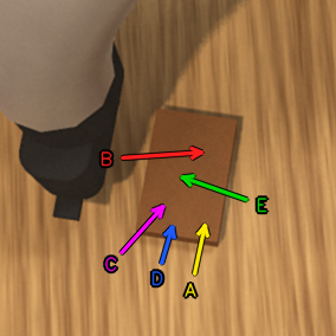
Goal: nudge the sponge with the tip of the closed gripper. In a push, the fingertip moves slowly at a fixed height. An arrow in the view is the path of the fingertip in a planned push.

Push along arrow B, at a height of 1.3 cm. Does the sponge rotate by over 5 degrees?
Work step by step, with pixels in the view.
The push goes from (122, 157) to (201, 152).
In the view, it goes mostly right.
The center of mass is at (187, 177).
The push's line passes above the center of mass.
Pushing right, above the center of mass, turns it clockwise.
Answer: Yes
